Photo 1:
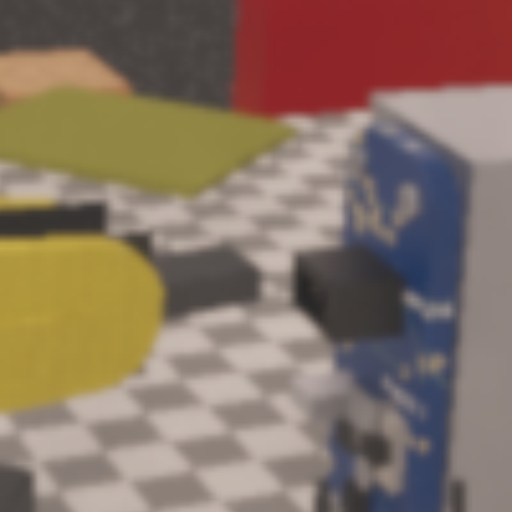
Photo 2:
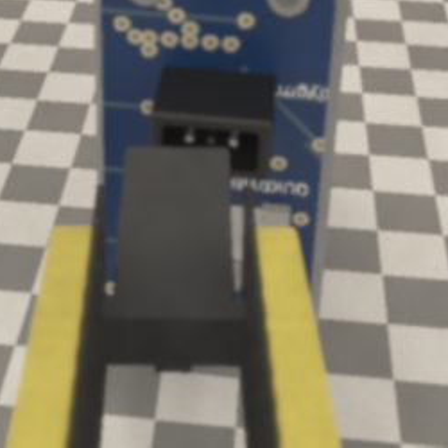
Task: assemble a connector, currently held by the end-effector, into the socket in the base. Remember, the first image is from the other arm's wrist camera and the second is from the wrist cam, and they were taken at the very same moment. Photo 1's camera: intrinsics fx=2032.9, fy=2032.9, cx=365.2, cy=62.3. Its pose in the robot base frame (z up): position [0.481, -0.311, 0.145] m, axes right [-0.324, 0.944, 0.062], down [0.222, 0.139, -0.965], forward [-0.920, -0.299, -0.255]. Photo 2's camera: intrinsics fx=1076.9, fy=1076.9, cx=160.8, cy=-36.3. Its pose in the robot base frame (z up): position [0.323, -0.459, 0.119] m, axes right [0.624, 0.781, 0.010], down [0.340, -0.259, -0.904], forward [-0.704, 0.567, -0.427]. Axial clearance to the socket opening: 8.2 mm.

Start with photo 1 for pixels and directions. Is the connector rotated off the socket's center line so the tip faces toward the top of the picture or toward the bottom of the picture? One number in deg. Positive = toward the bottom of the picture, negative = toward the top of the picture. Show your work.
Tip at (244,271)
10 mm back along its center line: (173,284)
If it were straight, that would be at (170,278)
The difference has a component of 6.3 px toward the bottom of the picture
At about 8.0 px/mm, that's 6.3 / 8.0 = 0.8 mm
Its rear end leans asin(0.8 / 10) = 5° that way, so its tip points toward the top of the picture
=> -5
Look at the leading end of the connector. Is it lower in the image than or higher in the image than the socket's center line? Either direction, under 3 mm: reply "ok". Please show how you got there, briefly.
Tip at (244,271), socket at (309,296)
Gap along the axis ≈ 8.2 mm
Pushed straight in, it lands at (303,265)
Its miss has a component of 31.7 px toward the top of the picture
Scale that way ≈ 7.78 px/mm
Offset = 31.7 / 7.78 = 4.1 mm
=> higher
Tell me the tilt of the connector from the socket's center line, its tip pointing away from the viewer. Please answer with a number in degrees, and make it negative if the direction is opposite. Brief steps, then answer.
If it were straight, the connector would be seen about 69° from end-on
It's seen about 64° from end-on
Its rear end leans 69 - 64 = 5° toward the viewer, so its tip points away from the viewer
=> 5
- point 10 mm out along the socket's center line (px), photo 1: (237,304)
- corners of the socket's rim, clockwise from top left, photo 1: (294,262), (327,292), (325,331), (292,301)
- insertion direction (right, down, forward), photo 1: [0.91, -0.05, 0.41]
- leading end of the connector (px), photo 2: (176,165)
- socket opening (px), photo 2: (209,148)
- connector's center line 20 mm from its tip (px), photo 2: (174,309)
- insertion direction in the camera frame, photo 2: [0.14, -0.42, 0.90]
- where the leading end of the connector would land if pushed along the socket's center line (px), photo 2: (186,121)
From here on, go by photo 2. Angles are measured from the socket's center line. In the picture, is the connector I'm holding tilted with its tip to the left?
Yes
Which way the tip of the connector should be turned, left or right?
It should be turned to the right.
